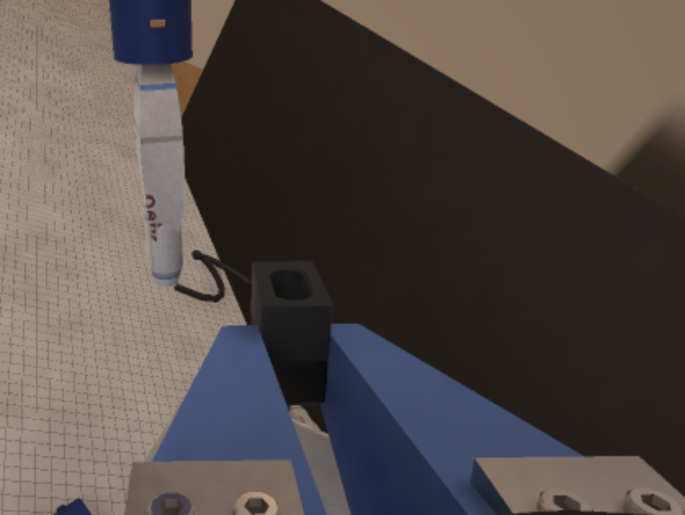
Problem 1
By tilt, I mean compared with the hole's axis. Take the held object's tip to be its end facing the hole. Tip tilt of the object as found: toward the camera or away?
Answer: As found, the tip is tilted 2° away from the camera.
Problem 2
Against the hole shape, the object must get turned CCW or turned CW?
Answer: CW
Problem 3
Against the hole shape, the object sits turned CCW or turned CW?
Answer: CCW
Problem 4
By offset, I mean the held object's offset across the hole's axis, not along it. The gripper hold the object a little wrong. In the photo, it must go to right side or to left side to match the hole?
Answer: Right side
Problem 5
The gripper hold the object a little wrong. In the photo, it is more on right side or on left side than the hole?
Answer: Left side
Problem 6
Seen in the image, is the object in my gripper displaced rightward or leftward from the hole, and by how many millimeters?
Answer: Leftward, 26.3 mm
